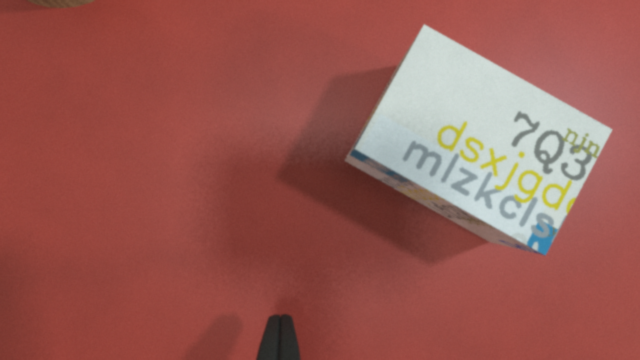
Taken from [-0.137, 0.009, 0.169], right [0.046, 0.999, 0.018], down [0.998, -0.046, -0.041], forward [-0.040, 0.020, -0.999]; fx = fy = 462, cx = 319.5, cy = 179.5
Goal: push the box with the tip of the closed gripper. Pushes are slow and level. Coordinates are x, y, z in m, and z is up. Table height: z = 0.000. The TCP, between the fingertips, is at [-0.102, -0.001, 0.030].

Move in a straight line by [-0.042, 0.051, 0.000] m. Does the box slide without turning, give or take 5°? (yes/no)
yes

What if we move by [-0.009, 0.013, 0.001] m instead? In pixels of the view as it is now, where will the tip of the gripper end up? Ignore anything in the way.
[323, 287]

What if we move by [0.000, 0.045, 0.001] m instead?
[433, 311]

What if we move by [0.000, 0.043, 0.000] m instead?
[423, 311]

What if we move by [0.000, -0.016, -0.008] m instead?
[230, 315]
